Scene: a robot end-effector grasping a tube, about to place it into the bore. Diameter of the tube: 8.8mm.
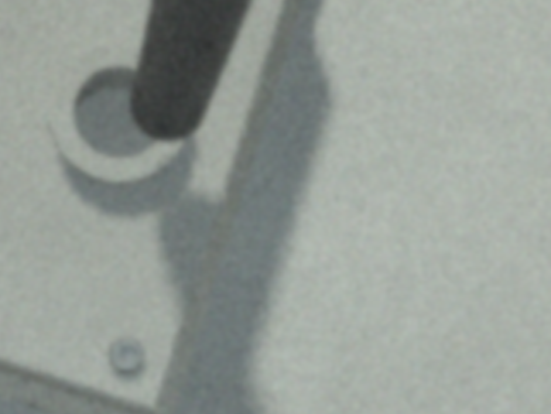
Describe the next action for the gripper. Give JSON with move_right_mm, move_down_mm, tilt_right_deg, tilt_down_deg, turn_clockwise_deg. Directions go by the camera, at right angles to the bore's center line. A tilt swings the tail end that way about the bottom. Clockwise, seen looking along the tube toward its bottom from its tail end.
{"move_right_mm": -5.1, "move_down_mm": -1.1, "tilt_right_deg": 0, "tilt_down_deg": 0, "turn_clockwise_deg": 0}

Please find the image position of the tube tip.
[168, 104]

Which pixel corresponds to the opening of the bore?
[119, 111]

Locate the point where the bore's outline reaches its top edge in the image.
[119, 65]

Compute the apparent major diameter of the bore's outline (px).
94 px

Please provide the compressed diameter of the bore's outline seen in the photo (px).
92 px

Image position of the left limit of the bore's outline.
[72, 111]

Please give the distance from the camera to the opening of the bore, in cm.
18.7 cm

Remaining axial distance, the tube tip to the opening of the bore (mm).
Unclear from nearly end-on: about 0 to 18 mm. A side view would help.

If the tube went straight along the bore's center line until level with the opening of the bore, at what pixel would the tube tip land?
[163, 121]

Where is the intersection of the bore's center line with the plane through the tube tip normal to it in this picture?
[123, 94]

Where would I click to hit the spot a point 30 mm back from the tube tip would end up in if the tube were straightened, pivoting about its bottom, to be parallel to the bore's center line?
[193, 22]
